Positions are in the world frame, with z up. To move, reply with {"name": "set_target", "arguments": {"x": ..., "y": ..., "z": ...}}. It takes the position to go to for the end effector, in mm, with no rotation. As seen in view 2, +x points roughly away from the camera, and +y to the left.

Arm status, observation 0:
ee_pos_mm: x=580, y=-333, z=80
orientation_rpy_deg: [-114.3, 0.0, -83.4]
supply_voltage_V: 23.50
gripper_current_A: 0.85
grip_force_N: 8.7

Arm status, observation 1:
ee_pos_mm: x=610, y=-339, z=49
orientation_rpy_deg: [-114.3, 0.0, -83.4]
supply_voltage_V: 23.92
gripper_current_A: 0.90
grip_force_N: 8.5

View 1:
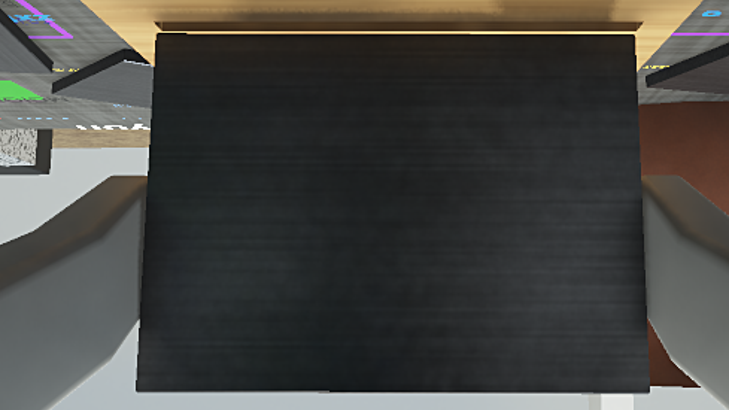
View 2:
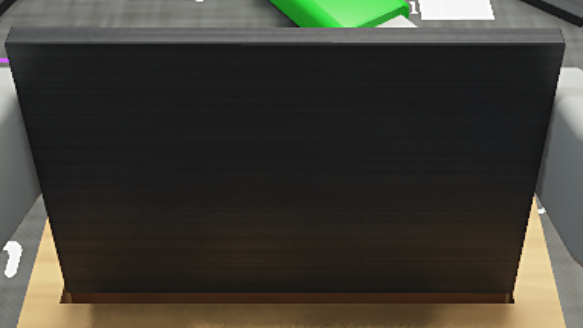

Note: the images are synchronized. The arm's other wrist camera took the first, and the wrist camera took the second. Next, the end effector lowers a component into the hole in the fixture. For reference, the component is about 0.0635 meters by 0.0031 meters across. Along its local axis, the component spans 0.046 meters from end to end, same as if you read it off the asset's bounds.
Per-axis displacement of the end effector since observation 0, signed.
x=30, y=-6, z=-31
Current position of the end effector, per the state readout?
x=610, y=-339, z=49
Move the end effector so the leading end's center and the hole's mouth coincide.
{"name": "set_target", "arguments": {"x": 610, "y": -339, "z": 48}}
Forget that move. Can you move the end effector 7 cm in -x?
{"name": "set_target", "arguments": {"x": 540, "y": -339, "z": 49}}
